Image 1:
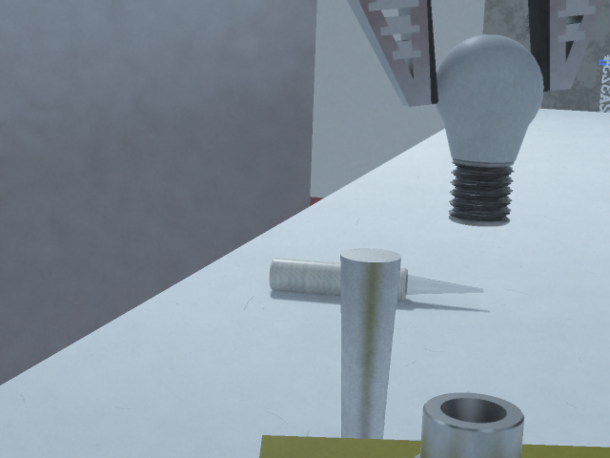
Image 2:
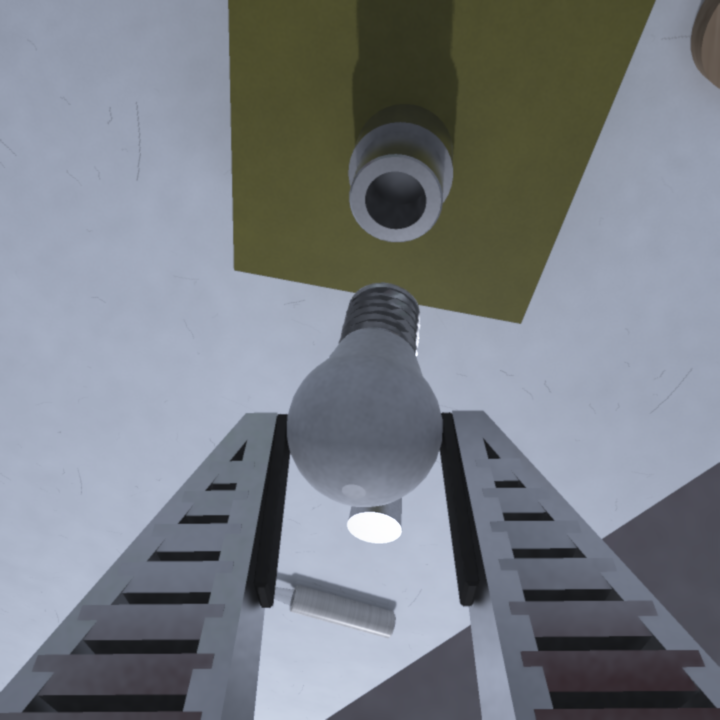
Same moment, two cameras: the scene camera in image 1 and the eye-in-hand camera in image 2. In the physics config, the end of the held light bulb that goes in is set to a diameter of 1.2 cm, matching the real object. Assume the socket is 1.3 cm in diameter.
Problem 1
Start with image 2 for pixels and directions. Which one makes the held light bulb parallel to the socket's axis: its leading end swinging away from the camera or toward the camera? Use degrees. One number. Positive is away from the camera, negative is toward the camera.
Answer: 1
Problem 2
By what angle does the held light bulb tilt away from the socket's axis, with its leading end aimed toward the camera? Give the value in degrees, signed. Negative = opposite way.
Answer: 1
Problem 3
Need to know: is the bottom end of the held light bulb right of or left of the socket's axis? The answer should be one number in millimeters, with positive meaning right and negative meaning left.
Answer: 1.4
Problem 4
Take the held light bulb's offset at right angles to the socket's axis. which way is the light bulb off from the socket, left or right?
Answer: right
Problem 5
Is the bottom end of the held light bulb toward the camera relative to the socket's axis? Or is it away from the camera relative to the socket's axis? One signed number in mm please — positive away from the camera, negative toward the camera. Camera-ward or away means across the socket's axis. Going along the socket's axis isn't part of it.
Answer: 0.8
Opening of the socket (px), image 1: (473, 410)
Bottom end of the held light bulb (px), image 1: (478, 221)
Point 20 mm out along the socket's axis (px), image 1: (480, 312)
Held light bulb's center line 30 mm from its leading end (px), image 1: (490, 61)
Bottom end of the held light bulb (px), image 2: (384, 311)
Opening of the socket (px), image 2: (395, 201)
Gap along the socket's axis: 37.7 mm
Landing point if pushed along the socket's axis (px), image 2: (401, 205)
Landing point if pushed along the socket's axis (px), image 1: (465, 408)
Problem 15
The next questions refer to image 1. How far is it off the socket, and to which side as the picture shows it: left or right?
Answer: 1.5 mm to the left
